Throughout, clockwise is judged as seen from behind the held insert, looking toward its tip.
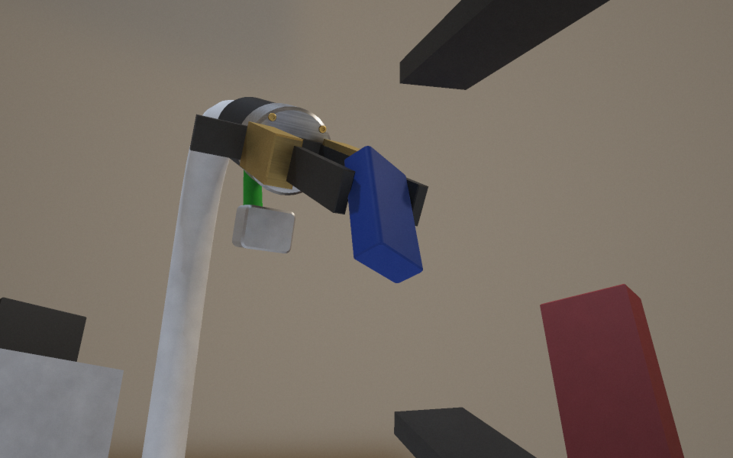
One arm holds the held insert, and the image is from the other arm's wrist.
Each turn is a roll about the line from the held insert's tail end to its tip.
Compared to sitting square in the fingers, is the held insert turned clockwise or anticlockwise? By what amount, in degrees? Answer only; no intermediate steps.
Anticlockwise, 24°
